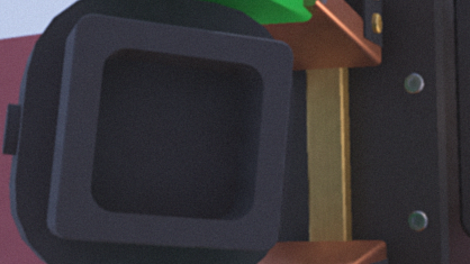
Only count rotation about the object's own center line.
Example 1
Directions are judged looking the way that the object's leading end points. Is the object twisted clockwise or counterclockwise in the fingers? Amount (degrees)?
6 degrees counterclockwise
